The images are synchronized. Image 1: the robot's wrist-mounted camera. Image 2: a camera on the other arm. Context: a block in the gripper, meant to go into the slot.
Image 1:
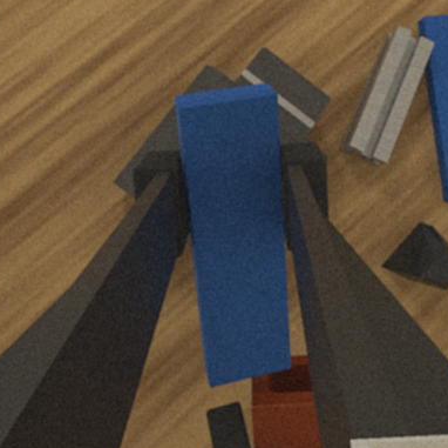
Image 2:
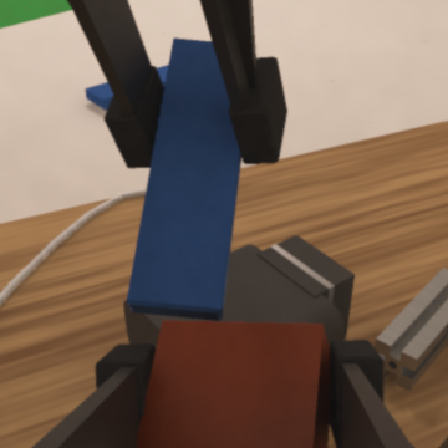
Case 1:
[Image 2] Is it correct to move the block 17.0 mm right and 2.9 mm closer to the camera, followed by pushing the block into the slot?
Not yet. Swing the block's rear end 3 degrees right and 7 degrees farther from the camera, pivoting on its leading end. Roll it 14 degrees clockwise, as seen from its rear end. Then make that move, and guide it straight in.
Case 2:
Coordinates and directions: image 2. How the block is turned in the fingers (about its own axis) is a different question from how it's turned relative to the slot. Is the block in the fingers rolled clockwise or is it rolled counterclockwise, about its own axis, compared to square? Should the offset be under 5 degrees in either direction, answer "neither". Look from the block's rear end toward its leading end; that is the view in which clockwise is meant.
Counterclockwise
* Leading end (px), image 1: x=248, y=370
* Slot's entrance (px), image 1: x=316, y=377
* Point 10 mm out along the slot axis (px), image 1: x=315, y=341
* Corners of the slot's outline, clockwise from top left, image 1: x=268, y=366, x=361, y=361, x=368, y=388, x=269, y=393
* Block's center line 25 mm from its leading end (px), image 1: x=241, y=285
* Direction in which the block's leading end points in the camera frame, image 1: [0.06, 0.93, 0.36]
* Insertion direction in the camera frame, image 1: [0.06, 0.97, 0.24]
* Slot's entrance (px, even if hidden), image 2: x=250, y=341
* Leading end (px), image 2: x=174, y=312
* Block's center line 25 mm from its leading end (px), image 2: x=190, y=211
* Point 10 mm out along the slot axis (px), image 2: x=256, y=300
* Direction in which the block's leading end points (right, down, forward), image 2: [-0.09, 0.92, -0.37]
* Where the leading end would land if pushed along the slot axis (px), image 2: x=170, y=333
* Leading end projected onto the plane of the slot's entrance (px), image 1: x=249, y=388
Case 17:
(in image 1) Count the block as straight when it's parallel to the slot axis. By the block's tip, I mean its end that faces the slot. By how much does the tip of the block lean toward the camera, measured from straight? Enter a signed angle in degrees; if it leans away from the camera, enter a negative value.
-7°
